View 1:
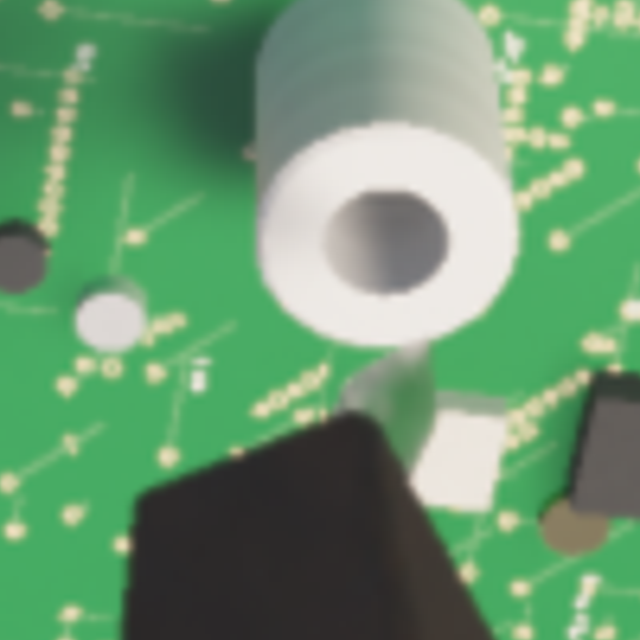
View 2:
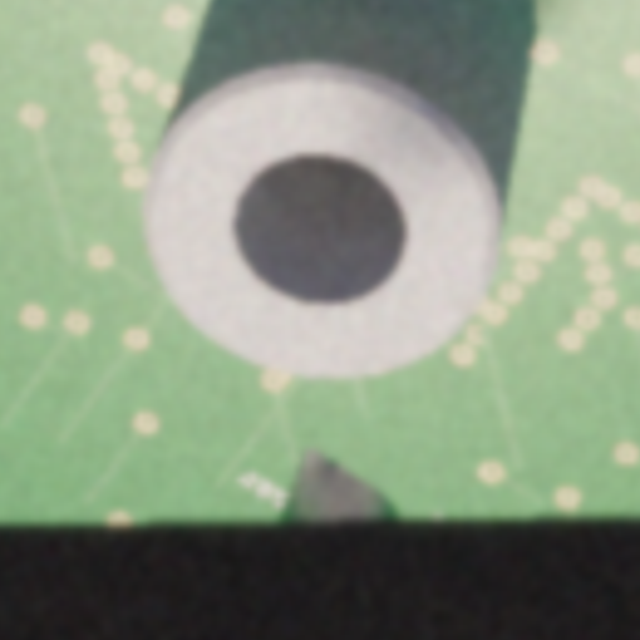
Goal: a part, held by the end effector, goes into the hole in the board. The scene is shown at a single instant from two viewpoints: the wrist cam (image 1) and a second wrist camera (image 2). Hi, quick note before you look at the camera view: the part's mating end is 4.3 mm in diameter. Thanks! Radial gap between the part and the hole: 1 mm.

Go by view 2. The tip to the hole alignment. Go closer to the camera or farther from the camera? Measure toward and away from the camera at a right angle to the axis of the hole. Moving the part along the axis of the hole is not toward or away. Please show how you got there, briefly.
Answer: View 2: tip at (311, 456), hole at (320, 229)
View 1: tip at (424, 343), hole at (386, 242)
Let g be the gap along the axis, d the offset away from view 2's camera, and s the offset to the right in view 2
s ≈ 1.6 mm
In view 2 it looks 7.0 mm out along the axis: 0.56 g + 0.83 d - 0.01 s = 7.0
In view 1 it looks 1.4 mm across the axis (right is positive): 0.99 d - 0.12 s = 1.4
Solving: g = 10.1 mm, d = 1.6 mm
So: closer
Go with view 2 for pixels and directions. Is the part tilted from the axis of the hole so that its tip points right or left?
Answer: left
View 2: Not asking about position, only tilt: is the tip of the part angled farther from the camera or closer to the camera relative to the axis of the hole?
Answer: farther
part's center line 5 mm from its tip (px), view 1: (397, 395)
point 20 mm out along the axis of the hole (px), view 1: (404, 528)
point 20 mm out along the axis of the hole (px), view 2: (224, 599)
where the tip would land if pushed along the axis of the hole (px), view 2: (353, 278)
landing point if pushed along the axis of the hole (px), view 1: (413, 209)
